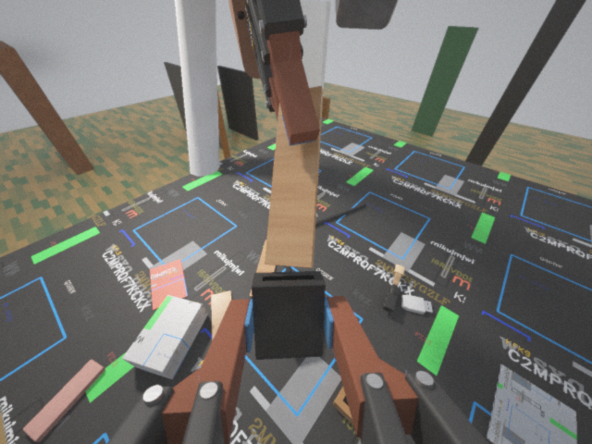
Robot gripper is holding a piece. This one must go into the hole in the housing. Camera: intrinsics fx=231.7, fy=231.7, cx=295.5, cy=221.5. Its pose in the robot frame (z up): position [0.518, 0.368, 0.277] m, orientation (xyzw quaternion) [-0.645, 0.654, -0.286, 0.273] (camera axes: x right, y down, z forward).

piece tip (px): (288, 266)
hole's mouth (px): (288, 277)
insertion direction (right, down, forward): [0.00, 0.96, 0.28]
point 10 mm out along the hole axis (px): (288, 258)
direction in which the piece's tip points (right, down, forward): [-0.07, 0.98, -0.17]
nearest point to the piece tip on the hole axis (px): (288, 270)
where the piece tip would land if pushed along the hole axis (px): (288, 273)
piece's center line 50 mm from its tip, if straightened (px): (287, 161)

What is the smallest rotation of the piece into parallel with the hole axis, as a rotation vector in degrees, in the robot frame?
[-4, -26, 2]

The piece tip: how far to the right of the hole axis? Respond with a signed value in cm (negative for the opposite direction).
0.0

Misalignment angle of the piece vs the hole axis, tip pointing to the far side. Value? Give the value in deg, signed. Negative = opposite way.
-26

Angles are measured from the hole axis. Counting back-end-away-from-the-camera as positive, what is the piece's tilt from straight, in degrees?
26 degrees

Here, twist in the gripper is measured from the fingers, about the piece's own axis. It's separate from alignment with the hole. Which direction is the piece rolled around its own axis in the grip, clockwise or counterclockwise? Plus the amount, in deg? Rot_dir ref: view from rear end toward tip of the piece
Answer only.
clockwise, 23 degrees

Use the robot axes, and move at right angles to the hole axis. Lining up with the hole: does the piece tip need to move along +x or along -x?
-x

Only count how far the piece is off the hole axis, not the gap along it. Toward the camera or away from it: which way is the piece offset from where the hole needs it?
Away

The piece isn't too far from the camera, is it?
Yes, it is.

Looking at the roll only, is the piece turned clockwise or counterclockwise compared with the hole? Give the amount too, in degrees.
clockwise, 23 degrees

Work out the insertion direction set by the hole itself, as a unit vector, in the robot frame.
[-0.45, 0.00, -0.89]
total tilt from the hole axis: 27 degrees
